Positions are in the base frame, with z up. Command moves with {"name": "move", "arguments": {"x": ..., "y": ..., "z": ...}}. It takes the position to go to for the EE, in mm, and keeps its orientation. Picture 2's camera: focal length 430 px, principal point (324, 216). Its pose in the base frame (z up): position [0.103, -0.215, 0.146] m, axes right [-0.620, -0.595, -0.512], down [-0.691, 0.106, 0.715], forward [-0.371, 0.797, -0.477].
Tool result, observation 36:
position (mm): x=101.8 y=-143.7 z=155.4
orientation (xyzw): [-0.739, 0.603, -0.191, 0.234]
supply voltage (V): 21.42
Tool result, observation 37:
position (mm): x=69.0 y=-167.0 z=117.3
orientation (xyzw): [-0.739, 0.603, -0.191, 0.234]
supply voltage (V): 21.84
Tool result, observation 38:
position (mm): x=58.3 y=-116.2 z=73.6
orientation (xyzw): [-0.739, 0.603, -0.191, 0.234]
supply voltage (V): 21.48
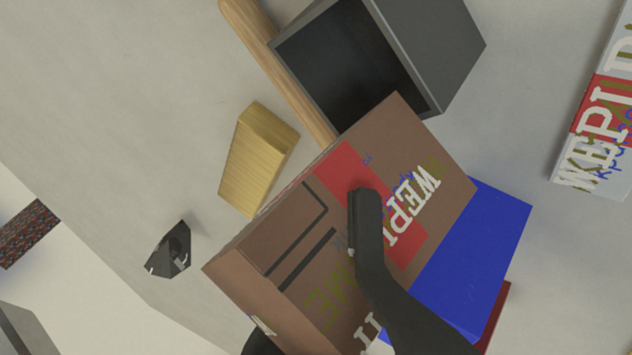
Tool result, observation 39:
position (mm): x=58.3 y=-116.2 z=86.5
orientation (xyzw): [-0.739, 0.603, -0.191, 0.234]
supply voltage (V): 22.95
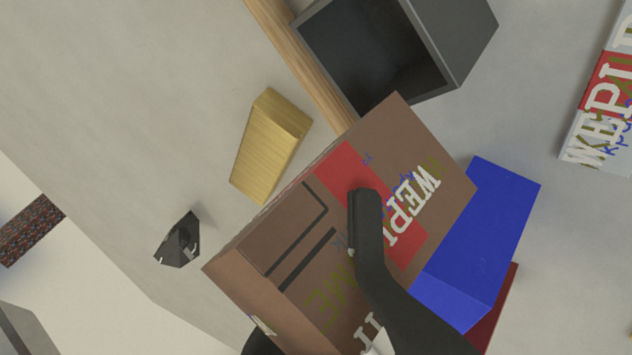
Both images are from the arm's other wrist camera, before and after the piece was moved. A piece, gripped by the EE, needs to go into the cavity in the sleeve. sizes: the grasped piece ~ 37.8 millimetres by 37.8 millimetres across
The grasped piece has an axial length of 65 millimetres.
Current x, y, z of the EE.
x=58.3 y=-116.2 z=86.5
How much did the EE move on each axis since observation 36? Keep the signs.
x=-43.5 y=27.5 z=-68.9
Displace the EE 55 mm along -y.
{"name": "move", "arguments": {"x": 58.3, "y": -171.2, "z": 86.5}}
